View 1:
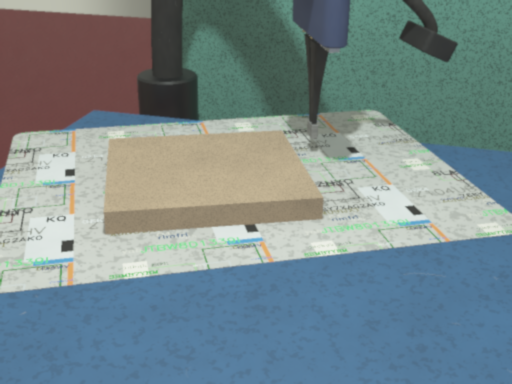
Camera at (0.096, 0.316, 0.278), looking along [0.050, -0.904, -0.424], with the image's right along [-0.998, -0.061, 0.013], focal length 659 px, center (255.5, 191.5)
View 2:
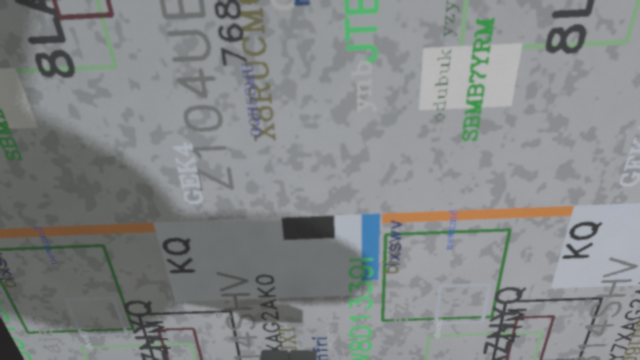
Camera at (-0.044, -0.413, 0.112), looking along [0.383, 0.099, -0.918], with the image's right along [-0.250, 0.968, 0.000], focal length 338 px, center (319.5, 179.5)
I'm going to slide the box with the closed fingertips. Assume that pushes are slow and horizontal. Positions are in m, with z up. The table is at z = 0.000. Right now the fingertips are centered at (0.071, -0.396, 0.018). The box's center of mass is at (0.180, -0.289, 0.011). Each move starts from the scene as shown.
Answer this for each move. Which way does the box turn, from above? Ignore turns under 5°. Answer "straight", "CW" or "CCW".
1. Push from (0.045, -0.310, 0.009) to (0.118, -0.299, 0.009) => straight
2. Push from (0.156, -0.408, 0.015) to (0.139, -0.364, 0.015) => CW
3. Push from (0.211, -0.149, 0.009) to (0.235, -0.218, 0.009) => CW
